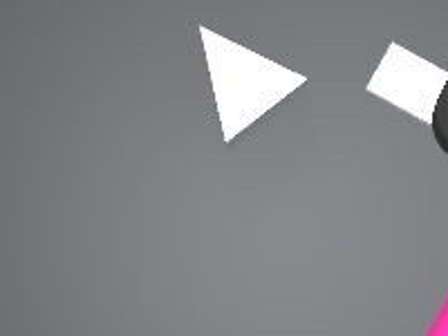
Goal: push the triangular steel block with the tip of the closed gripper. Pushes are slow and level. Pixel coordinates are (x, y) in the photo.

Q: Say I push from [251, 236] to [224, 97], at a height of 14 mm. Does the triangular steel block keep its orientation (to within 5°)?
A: No.
